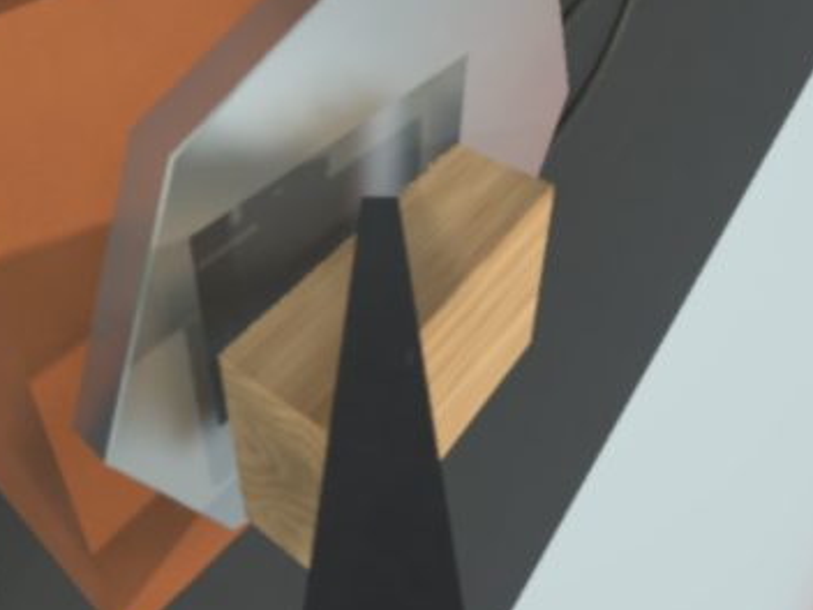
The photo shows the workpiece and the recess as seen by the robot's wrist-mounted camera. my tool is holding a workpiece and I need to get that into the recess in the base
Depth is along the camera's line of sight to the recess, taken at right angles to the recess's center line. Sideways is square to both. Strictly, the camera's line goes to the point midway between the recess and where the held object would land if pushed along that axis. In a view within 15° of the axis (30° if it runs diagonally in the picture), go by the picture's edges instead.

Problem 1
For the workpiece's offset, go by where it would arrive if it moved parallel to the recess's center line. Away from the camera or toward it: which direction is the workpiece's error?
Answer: Away from the camera.
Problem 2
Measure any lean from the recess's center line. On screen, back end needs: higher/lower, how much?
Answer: Lower, 4°
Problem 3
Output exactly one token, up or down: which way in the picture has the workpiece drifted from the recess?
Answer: down
